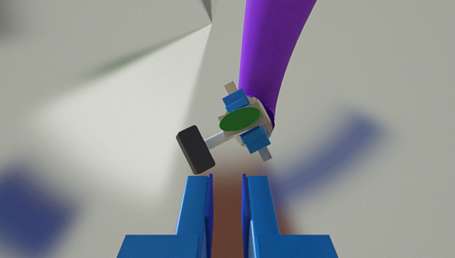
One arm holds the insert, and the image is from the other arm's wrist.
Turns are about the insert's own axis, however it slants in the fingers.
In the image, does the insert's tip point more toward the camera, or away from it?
toward

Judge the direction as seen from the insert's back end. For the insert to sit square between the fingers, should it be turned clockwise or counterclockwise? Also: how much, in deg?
clockwise, 7°
